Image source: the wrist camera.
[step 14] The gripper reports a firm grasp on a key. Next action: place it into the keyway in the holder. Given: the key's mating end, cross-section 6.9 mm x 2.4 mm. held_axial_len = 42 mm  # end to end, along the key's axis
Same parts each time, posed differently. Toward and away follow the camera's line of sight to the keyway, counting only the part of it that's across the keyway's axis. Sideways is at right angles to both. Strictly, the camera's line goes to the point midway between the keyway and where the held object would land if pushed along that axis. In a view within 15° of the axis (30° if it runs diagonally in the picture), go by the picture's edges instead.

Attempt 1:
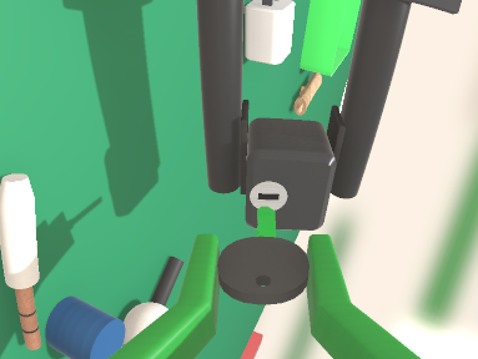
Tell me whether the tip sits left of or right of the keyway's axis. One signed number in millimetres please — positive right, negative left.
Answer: -1.6
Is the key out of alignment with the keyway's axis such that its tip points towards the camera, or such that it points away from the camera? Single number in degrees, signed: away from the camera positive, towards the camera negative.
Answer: 9

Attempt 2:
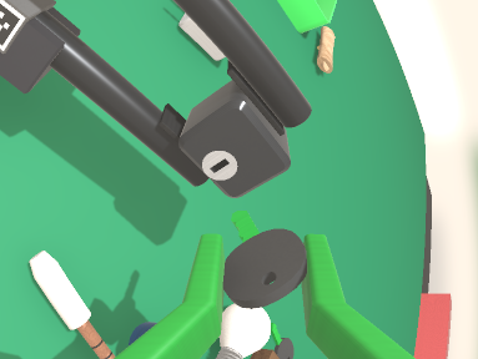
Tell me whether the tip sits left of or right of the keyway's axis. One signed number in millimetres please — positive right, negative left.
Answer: 7.8
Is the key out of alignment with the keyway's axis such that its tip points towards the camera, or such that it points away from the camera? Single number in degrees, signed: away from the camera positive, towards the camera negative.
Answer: 14

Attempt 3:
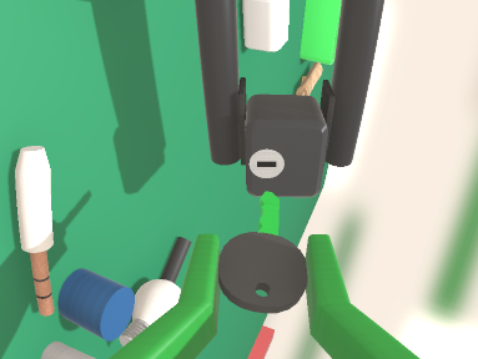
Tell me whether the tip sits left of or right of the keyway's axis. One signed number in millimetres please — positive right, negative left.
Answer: 0.1
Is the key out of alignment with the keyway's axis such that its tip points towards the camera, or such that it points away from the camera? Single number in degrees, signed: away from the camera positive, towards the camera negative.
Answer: -4

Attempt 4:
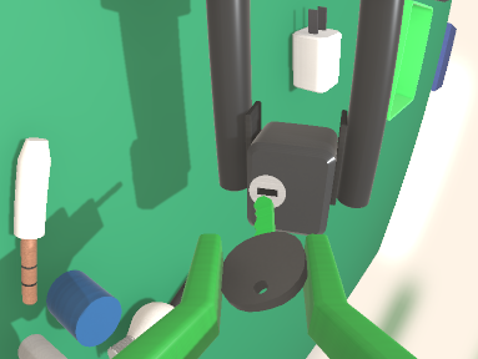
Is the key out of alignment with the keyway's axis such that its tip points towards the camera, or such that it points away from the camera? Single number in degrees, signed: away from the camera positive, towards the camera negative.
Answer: -3

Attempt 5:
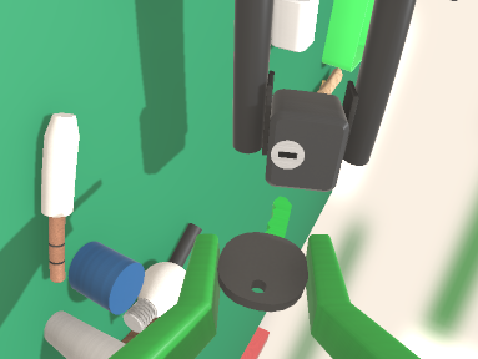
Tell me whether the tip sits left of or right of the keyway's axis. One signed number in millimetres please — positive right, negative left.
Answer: -1.7
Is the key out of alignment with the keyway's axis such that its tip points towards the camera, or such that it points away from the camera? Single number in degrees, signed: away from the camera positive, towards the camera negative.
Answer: 0

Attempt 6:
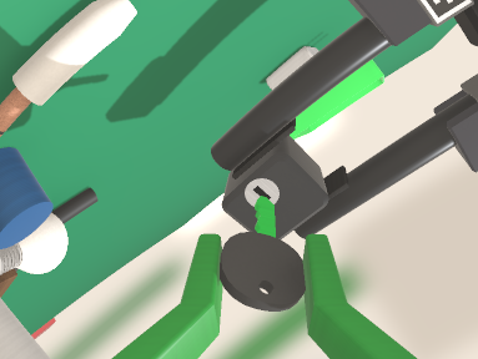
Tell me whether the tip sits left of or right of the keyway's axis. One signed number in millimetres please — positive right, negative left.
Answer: 0.3
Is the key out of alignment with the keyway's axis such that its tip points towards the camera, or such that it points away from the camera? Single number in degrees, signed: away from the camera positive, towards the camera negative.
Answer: -8

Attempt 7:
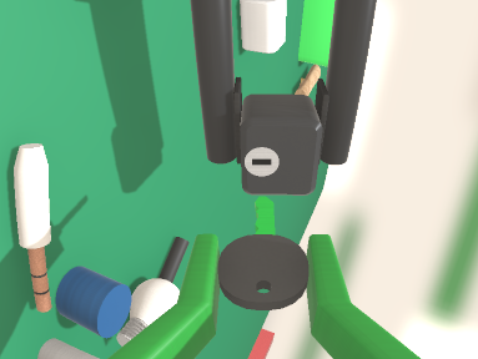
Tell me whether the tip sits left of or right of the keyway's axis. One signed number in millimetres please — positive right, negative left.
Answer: 0.0
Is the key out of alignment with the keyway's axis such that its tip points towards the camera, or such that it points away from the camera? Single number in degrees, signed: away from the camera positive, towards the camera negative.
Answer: 0

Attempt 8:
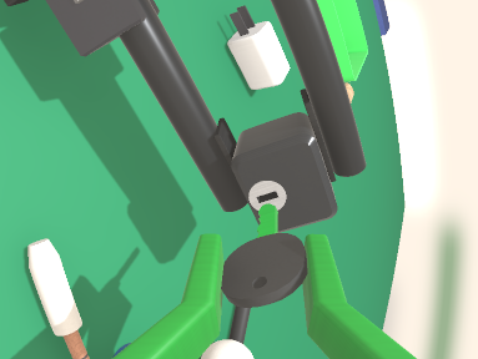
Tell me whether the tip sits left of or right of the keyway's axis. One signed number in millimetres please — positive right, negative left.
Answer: 0.0
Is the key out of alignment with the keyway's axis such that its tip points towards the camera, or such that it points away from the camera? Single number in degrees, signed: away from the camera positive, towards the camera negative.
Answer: 0
